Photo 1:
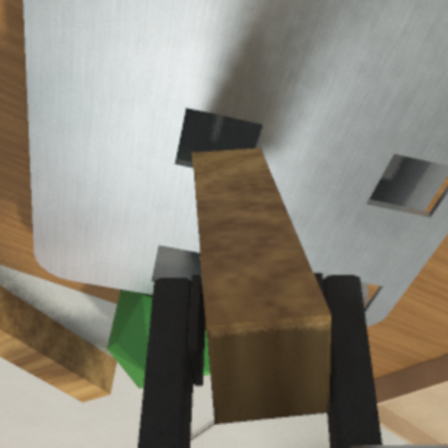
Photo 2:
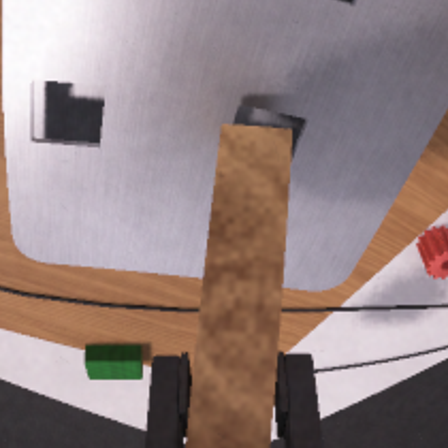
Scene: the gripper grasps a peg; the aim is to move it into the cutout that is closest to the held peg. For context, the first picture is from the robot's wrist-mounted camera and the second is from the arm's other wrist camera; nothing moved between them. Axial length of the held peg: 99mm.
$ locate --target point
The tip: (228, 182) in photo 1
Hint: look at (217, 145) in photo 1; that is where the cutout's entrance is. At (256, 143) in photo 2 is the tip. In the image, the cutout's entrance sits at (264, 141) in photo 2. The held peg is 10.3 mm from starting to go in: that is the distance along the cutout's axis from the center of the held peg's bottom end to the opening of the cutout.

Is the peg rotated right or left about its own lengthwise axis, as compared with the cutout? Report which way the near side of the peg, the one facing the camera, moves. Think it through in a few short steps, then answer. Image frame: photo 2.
Across its tip, its midline runs from (225, 141) to (287, 146)
Matched to the cutout, that would run from (226, 137) to (285, 149)
So it's rolled about 15° left
=> left
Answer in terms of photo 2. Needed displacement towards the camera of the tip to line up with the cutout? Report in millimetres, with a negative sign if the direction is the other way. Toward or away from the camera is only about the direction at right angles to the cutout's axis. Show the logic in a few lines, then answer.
Photo 2: tip at (256, 143), cutout at (264, 141)
Photo 1: tip at (228, 182), cutout at (217, 145)
Let g be the gap along the axis, d the offset away from photo 2's camera, and s the offset to the right in photo 2
s ≈ -2.6 mm
In photo 2 it looks 0.1 mm out along the axis: 0.55 g + 0.84 d + 0.01 s = 0.1
In photo 1 it looks 10.8 mm out along the axis: 0.66 g - 0.7 d + 0.25 s = 10.8
Solving: g = 10.3 mm, d = -6.6 mm
=> -6.6
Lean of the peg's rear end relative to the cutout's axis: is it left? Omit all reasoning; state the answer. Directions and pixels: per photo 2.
yes
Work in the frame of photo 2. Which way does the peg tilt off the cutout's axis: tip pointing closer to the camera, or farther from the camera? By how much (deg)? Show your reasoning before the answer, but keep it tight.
If it were straight, the peg would be seen about 33° from end-on
It's seen about 57° from end-on
Its rear end leans 57 - 33 = 24° farther from the camera, so its tip points closer to the camera
=> closer, 24 degrees
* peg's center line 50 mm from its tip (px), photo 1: (243, 252)
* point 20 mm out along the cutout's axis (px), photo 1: (211, 191)
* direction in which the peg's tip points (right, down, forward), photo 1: [-0.12, -0.44, 0.89]
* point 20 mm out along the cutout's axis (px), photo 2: (271, 175)
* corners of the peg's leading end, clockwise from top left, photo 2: (224, 124), (289, 129), (285, 161), (226, 156)
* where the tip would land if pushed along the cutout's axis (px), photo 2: (253, 126)
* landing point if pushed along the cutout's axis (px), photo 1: (230, 159)
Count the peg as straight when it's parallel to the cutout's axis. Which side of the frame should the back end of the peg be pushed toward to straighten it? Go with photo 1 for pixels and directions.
Left
